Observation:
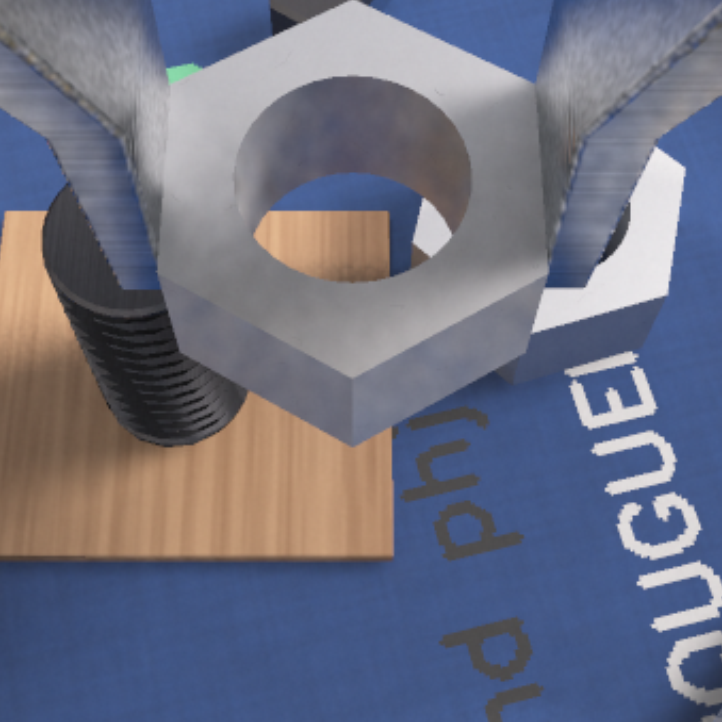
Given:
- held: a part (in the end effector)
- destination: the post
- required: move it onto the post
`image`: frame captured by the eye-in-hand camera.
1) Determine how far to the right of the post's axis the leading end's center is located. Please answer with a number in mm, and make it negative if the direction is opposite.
25.3

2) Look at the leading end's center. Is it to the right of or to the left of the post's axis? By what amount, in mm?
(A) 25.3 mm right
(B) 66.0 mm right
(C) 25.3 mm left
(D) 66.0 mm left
A

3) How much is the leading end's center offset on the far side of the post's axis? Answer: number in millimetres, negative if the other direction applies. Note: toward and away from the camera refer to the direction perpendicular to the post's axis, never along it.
-14.4

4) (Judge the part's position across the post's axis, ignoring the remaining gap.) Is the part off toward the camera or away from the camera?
toward the camera
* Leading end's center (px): (352, 264)
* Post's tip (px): (132, 230)
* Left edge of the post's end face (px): (45, 244)
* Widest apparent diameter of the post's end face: 176 px
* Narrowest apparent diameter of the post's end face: 151 px
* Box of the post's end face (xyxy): [45, 156, 219, 309]
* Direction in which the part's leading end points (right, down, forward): [0.00, 0.45, 0.89]
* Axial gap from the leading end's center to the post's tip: 9.8 mm
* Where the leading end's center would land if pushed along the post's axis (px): (353, 300)
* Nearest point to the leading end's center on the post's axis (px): (120, 191)
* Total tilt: 0°
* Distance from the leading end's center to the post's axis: 29.1 mm
